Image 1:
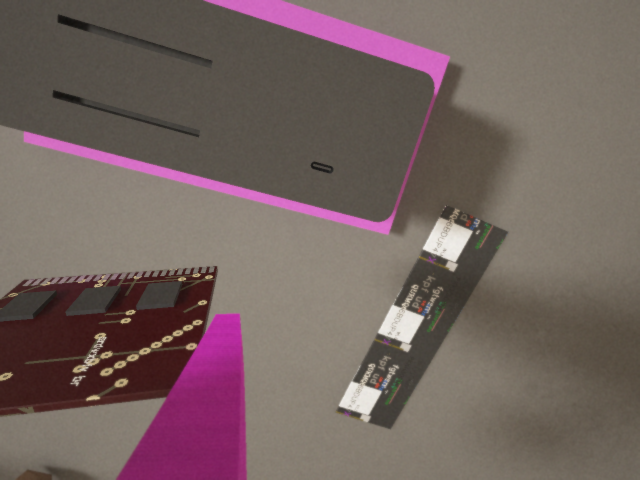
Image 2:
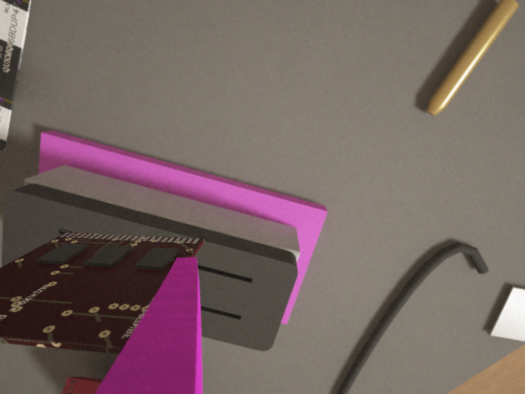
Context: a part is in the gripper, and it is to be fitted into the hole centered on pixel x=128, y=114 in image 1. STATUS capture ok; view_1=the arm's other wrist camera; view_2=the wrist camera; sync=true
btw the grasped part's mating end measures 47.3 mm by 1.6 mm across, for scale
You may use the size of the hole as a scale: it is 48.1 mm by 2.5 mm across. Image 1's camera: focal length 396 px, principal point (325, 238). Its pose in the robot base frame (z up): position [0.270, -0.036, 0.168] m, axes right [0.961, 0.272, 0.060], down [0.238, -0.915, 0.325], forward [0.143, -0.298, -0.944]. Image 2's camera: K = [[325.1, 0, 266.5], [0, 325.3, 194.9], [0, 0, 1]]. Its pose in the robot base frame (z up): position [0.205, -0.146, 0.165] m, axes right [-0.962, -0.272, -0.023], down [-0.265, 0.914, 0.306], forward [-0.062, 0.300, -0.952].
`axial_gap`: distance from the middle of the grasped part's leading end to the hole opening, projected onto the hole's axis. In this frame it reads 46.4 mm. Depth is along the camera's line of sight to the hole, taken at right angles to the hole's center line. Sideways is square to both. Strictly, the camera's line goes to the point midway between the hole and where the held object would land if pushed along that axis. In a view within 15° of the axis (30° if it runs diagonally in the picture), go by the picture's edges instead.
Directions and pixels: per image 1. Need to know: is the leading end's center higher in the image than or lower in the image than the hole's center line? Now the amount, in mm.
lower, 40 mm
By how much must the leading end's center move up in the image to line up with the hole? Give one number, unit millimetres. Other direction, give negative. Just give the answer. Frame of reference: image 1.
40
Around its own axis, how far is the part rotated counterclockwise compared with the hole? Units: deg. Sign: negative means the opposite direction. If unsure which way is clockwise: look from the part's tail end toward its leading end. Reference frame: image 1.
16.3
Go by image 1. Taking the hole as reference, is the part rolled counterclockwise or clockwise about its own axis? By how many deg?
counterclockwise, 16.3°
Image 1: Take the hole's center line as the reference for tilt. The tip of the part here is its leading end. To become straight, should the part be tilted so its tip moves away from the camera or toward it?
It should be tilted so its tip moves toward the camera.
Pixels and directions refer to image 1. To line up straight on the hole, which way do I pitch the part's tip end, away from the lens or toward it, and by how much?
Toward the lens, 4.8°
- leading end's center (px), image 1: (124, 275)
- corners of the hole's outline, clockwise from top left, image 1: (52, 89), (200, 130), (198, 137), (52, 97)
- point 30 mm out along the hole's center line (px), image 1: (81, 117)
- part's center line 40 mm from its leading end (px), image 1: (52, 377)
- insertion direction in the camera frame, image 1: [-0.06, -0.33, 0.94]
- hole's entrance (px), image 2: (205, 268)
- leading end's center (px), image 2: (133, 237)
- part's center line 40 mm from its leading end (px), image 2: (33, 315)
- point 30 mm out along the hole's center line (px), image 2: (190, 307)
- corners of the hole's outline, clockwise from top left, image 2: (158, 254), (253, 278), (251, 283), (157, 258)
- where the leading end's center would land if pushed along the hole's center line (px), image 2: (175, 194)
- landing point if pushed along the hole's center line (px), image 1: (176, 223)
